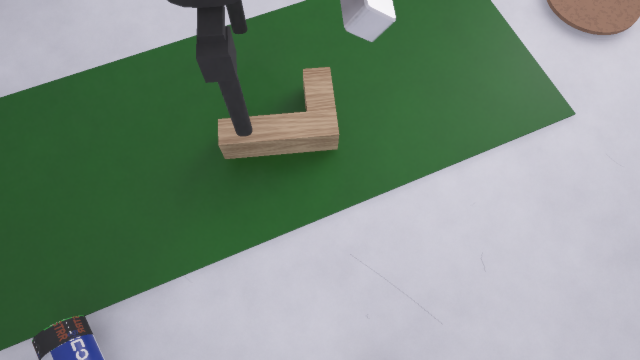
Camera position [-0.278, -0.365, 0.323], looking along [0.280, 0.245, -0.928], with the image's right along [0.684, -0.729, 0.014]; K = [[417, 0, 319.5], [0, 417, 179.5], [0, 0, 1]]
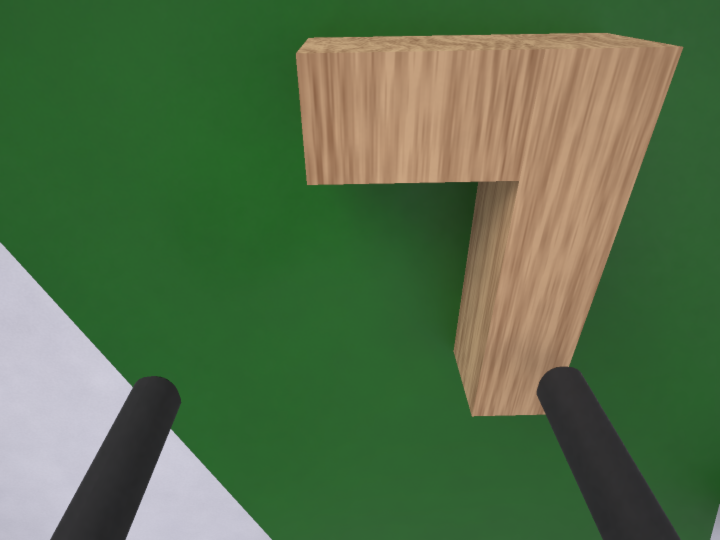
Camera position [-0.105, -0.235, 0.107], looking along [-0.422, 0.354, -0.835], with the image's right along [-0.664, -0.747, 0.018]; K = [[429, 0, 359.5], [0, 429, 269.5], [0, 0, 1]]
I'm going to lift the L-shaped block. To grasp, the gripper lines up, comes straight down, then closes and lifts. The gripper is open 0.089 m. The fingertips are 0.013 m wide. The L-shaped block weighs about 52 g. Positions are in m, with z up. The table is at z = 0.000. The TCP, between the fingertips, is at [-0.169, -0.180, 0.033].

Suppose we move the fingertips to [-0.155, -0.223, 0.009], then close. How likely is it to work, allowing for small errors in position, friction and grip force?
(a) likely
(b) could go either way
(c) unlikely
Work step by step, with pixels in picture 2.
Open fingertips: [270, 205] and [628, 198]
Their height above the table: 0.009 m
Way in: clear.
The fingers overlap it by 0.017 m from their tips.
Width at the pads: 0.023 m
Once gripped, the pads press on it head-on.
Weight: about 52 g
Center of mass: [497, 212], 0.010 m horizontally from the middle of where it's gripped
The pads can hold that.
Answer: a

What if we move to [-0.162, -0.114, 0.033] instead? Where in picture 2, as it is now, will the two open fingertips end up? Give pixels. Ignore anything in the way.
[30, 481] and [329, 473]

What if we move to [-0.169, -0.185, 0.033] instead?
[193, 380] and [553, 372]

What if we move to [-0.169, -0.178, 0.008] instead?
[204, 327] and [500, 321]

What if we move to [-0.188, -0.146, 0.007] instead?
[195, 403] and [449, 397]

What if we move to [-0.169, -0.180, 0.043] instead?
[168, 421] and [550, 411]
